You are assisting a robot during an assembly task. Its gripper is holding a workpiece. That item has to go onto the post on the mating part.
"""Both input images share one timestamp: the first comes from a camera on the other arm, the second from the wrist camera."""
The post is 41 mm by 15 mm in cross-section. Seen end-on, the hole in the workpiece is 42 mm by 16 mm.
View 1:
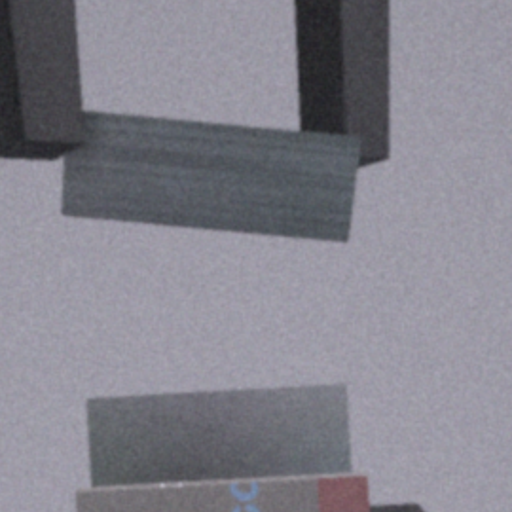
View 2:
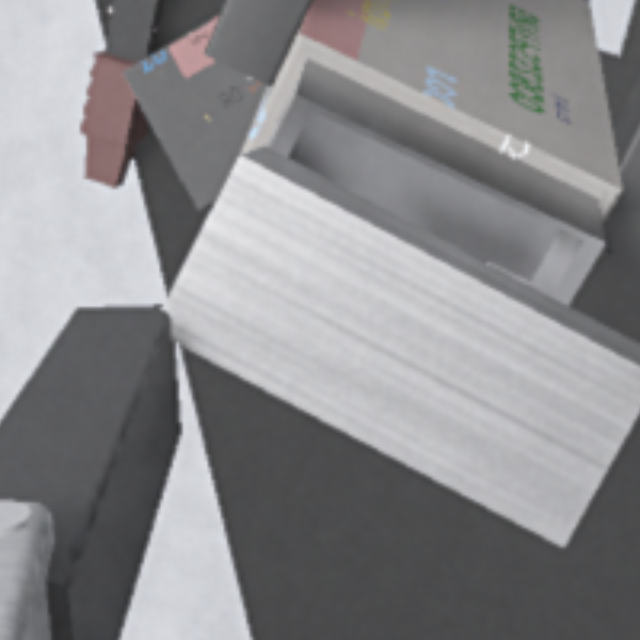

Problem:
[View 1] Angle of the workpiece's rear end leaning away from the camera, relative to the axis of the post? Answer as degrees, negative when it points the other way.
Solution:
-14.8
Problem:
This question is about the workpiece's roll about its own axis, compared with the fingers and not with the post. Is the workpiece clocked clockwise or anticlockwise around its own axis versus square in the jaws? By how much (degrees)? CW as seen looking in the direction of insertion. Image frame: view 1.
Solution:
clockwise, 29.5 degrees
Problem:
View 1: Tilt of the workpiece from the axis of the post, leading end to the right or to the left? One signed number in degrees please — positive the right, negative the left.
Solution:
-8.3
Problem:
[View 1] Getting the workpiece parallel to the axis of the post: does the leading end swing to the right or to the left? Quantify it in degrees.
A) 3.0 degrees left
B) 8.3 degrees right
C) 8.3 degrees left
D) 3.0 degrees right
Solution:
B
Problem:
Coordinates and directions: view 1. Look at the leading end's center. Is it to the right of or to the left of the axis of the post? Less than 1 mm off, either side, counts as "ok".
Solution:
ok
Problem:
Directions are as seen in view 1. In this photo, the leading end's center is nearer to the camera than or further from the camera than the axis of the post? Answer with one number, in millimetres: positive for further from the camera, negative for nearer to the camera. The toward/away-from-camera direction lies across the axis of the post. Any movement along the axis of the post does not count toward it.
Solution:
0.2
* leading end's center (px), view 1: (206, 228)
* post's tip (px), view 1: (216, 395)
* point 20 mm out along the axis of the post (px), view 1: (210, 274)
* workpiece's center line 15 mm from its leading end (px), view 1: (214, 133)
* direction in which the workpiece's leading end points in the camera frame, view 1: [-0.09, 0.97, 0.24]
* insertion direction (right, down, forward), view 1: [0.06, 1.00, -0.01]
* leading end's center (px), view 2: (413, 325)
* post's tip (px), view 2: (424, 221)
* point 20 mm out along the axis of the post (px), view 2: (416, 293)
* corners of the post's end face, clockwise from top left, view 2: (295, 94), (605, 242), (546, 342), (243, 200)
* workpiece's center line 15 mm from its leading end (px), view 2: (403, 351)
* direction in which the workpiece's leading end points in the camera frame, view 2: [0.06, -0.12, 0.99]
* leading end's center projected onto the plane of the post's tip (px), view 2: (424, 223)
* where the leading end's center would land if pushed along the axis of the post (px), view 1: (216, 395)
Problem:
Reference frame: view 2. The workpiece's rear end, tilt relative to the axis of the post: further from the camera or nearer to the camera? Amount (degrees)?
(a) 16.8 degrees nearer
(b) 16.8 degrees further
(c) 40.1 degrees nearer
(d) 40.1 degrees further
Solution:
a
